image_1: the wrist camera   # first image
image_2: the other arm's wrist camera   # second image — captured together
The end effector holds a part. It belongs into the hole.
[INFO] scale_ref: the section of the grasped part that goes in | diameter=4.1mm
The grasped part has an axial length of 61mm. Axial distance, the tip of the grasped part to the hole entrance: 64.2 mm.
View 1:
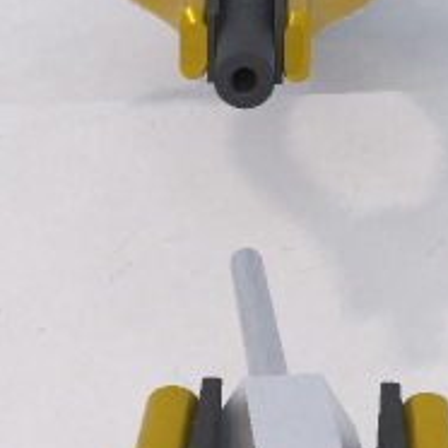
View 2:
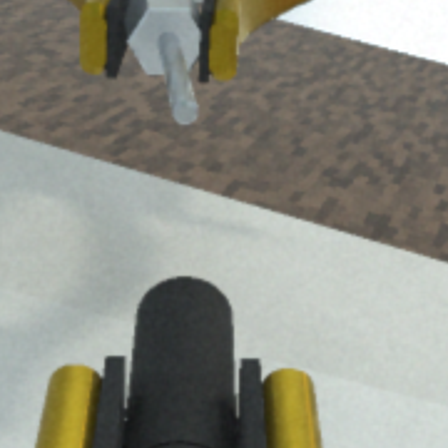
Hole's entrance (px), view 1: (244, 81)
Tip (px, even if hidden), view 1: (245, 260)
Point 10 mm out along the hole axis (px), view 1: (243, 100)
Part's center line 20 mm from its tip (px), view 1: (262, 344)
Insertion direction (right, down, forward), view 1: [-0.11, -0.35, 0.93]
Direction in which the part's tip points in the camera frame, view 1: [-0.21, -0.36, 0.91]
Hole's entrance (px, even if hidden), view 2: (184, 317)
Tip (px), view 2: (185, 113)
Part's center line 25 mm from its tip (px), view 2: (173, 61)
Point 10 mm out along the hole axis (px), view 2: (186, 272)
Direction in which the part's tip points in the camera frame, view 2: [0.15, 0.33, -0.93]
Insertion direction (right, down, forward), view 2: [0.05, 0.34, -0.94]
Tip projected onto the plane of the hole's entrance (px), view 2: (176, 330)
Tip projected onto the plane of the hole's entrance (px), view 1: (249, 90)

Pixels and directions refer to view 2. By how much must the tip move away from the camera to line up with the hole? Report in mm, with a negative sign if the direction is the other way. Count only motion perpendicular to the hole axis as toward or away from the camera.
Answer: -2

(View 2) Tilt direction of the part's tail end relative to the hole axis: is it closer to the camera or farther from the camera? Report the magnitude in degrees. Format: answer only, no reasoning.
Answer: 0 degrees

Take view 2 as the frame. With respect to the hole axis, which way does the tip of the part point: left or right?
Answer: Right

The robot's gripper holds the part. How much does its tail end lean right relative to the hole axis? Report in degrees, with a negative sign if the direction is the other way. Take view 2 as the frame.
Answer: -6

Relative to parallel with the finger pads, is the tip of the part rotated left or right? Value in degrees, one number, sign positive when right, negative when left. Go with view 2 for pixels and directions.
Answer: 9
